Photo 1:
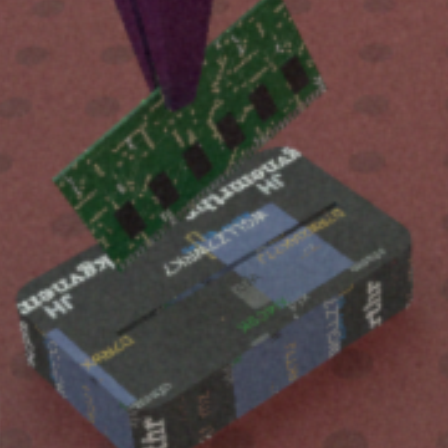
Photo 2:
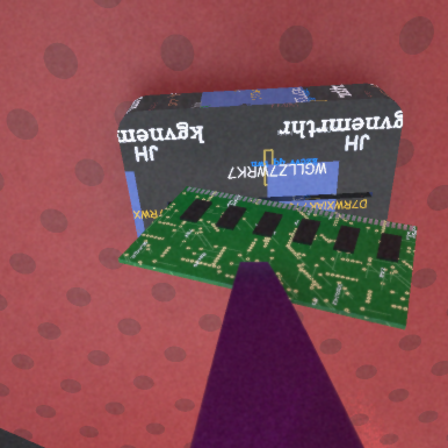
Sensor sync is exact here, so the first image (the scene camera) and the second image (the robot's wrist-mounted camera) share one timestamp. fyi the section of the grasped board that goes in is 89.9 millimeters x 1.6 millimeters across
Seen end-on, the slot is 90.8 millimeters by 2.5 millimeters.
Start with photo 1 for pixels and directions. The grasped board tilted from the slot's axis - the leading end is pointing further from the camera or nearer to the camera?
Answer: Further

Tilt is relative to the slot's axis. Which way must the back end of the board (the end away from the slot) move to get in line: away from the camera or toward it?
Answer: Away from the camera
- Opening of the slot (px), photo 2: [269, 199]

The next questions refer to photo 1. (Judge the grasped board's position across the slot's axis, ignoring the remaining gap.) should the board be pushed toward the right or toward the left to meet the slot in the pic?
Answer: toward the left

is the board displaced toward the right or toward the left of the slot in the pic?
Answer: toward the right
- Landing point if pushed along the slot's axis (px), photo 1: [232, 241]
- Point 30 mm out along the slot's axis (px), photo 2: [274, 233]
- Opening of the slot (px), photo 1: [231, 266]

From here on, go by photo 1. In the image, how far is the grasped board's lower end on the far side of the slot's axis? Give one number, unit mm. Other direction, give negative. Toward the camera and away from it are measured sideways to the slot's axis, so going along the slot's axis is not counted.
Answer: 12.2

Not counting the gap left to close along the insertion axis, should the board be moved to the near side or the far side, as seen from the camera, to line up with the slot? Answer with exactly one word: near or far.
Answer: near
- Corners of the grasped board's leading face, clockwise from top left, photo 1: [123, 266], [320, 91], [323, 93], [126, 269]
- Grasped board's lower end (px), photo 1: [225, 178]
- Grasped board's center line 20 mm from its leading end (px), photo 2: [279, 233]

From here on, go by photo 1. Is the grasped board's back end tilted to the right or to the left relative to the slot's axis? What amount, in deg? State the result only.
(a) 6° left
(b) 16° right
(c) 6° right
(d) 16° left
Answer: d

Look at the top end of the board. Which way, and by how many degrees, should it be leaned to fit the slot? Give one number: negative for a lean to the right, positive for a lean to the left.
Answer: -16°
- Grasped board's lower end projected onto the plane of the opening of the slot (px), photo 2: [286, 178]
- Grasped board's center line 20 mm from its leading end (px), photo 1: [204, 143]
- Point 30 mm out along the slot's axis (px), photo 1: [224, 194]
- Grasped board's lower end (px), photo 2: [293, 206]

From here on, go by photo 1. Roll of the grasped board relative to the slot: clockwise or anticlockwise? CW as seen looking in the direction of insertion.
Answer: Clockwise

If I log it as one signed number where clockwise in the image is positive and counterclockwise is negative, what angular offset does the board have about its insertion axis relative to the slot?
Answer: 3°

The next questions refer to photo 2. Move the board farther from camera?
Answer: Yes

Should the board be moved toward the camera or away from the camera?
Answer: away from the camera

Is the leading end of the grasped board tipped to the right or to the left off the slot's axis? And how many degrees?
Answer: 21° right

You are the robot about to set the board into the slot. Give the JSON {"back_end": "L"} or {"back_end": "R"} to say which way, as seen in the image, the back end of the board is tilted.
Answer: {"back_end": "L"}
